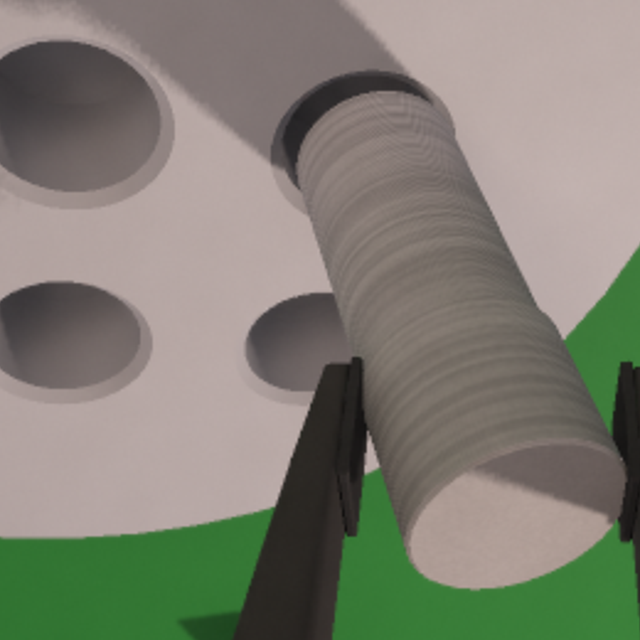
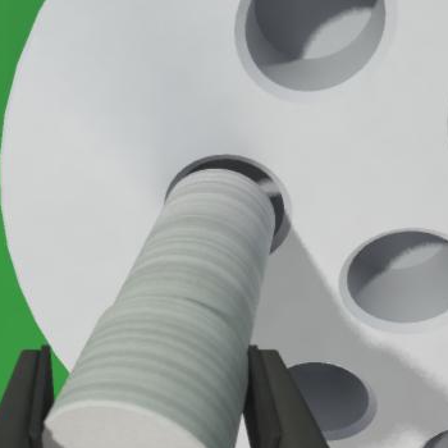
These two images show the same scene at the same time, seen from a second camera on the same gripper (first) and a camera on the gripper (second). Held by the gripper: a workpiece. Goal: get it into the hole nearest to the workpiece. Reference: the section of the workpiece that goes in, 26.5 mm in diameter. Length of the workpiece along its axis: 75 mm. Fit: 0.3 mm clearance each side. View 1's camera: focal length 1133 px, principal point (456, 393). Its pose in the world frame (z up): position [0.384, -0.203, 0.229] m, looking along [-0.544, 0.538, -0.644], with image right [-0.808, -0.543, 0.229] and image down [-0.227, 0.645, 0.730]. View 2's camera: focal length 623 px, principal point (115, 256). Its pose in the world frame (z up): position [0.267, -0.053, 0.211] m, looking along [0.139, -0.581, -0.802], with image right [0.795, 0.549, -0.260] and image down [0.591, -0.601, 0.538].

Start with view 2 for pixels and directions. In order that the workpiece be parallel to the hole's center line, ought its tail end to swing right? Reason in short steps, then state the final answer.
Tip at (218, 218)
50 mm back along its center line: (168, 358)
If it were straight, that would be at (182, 358)
The difference has a component of 13.6 px left
At about 5.71 px/mm, that's 13.6 / 5.71 = 2.4 mm
Its tail end leans asin(2.4 / 50) = 3° that way, so its tip points right
=> yes

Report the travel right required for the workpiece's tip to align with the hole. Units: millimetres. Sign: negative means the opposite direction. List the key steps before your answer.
Tip at (218, 218), hole at (226, 213)
Gap along the axis ≈ 3.0 mm
Pushed straight in, it lands at (220, 212)
Its miss has a component of 6.1 px left
Scale that way ≈ 4.15 px/mm
Offset = 6.1 / 4.15 = 1.5 mm
=> 1.5

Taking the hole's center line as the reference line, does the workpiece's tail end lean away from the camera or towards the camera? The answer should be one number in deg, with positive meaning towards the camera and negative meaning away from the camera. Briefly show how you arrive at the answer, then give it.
If it were straight, the workpiece would be seen about 30° from end-on
It's seen about 32° from end-on
Its tail end leans 32 - 30 = 2° away from the camera, so its tip points towards the camera
=> -2
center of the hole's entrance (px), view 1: (364, 153)
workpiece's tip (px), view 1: (376, 162)
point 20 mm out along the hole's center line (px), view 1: (387, 230)
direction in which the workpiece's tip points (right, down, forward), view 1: [-0.28, -0.71, 0.65]
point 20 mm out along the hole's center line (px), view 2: (215, 257)
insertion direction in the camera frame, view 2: [0.26, -0.54, 0.80]
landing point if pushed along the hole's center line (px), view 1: (373, 151)
